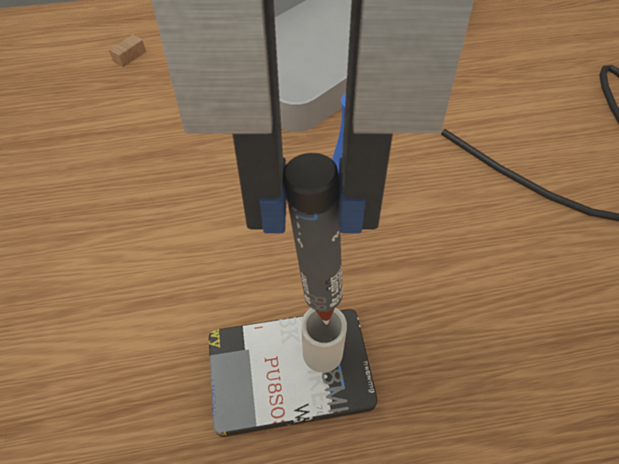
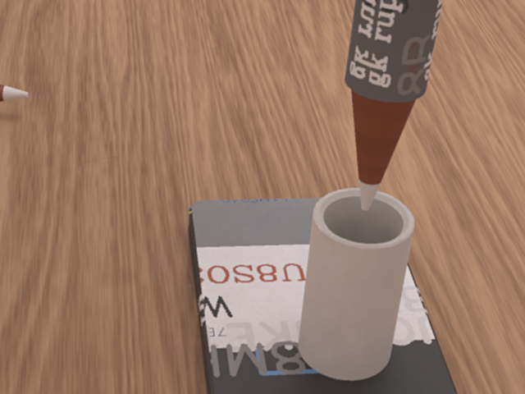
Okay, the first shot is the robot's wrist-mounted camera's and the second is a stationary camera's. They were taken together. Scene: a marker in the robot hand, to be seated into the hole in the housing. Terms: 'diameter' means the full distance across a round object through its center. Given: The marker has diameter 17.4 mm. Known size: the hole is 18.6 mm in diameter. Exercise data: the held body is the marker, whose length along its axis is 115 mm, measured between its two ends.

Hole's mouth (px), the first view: [323, 324]
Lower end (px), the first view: [326, 322]
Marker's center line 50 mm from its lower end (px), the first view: [321, 273]
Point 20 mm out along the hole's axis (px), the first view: [324, 308]
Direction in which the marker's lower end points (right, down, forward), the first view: [0.07, 0.57, 0.82]
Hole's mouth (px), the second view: [364, 216]
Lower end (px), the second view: [365, 208]
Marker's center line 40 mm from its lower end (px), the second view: [391, 46]
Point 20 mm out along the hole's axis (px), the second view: [375, 142]
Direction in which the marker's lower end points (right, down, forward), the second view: [-0.08, 0.85, 0.52]
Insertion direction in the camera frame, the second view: [-0.07, 0.81, 0.58]
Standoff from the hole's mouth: 3.0 mm
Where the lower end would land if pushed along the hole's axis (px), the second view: [363, 219]
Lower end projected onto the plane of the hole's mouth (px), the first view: [326, 325]
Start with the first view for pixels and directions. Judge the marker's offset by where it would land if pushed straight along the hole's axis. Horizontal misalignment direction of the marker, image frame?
right
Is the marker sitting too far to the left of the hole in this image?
No
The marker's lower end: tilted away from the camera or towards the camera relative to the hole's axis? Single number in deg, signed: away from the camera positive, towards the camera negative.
-0.7
